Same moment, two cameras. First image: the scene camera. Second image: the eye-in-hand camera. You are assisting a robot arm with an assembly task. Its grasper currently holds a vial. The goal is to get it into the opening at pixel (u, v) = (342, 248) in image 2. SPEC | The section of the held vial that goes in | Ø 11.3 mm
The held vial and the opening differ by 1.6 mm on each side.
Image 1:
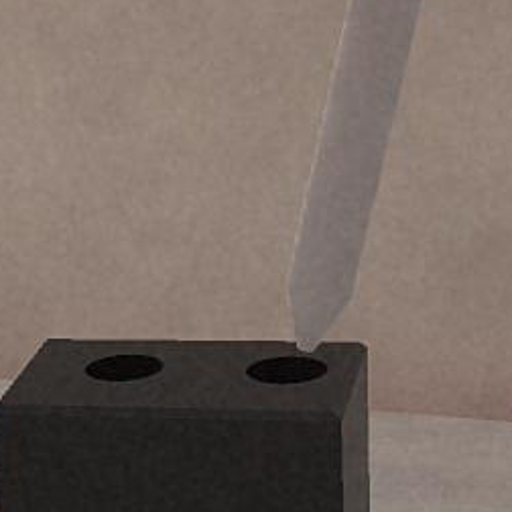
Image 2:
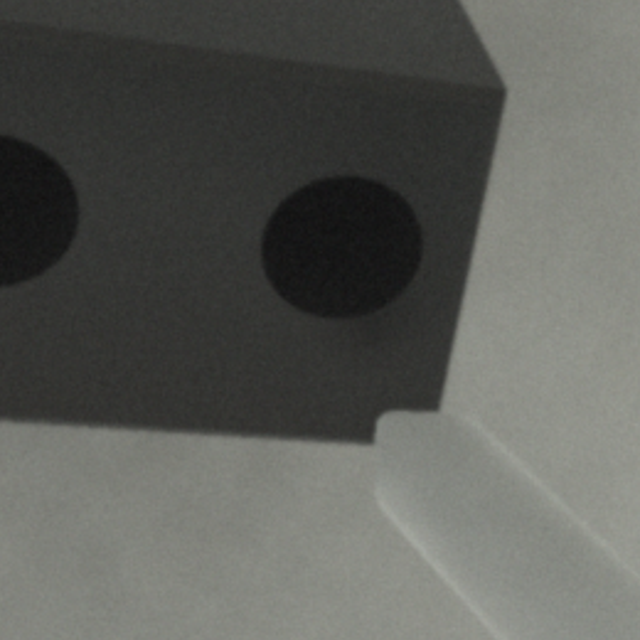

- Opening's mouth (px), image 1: (286, 369)
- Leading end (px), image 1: (305, 349)
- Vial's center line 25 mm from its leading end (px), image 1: (338, 206)
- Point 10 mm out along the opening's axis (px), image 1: (285, 316)
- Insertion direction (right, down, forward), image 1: [0.09, 0.92, 0.37]
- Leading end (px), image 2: (390, 425)
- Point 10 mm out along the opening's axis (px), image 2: (358, 296)
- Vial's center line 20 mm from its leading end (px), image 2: (483, 520)
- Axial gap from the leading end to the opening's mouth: 9 mm
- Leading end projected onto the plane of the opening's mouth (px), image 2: (377, 380)
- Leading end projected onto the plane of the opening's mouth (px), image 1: (306, 396)
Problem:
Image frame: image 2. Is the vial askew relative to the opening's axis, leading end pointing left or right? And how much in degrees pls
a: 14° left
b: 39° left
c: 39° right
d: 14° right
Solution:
a
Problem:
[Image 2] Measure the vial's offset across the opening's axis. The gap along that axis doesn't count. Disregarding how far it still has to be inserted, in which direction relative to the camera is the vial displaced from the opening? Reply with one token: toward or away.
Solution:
away
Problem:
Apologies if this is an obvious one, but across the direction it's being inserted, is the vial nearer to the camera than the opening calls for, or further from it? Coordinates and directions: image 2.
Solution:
further
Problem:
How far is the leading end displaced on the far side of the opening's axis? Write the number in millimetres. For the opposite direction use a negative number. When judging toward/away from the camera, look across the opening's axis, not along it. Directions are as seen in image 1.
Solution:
-14
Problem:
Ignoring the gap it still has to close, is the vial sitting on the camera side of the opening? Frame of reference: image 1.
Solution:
Yes
